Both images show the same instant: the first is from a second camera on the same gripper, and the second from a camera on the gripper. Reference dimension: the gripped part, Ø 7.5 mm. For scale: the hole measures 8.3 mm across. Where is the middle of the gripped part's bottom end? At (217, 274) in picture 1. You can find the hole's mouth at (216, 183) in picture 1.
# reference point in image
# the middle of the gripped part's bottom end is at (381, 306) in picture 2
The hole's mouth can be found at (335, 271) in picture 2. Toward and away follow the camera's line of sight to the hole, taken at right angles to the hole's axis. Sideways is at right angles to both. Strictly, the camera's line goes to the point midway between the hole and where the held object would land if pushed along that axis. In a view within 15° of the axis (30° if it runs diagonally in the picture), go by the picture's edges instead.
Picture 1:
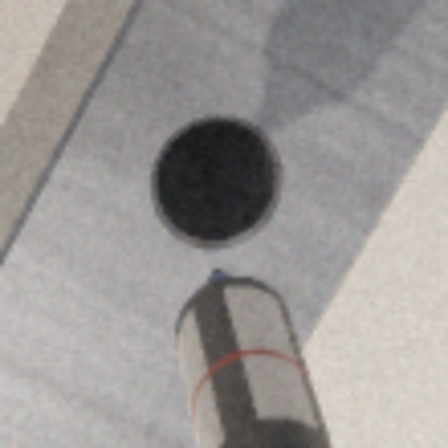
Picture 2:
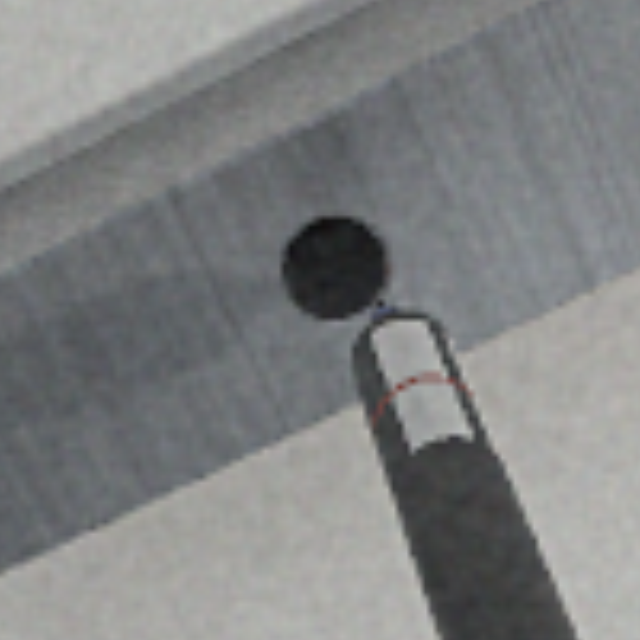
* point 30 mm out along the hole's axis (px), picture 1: (269, 320)
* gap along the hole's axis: 12.8 mm
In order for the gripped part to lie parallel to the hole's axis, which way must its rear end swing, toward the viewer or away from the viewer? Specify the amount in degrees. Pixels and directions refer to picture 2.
toward, 1°
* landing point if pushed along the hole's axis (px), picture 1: (197, 218)
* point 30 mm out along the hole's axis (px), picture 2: (371, 400)
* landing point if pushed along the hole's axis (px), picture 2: (365, 255)
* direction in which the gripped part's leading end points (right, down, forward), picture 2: [-0.08, -0.54, 0.84]
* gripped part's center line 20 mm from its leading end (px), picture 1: (245, 377)
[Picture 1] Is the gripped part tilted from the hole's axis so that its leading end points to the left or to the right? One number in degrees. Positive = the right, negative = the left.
1
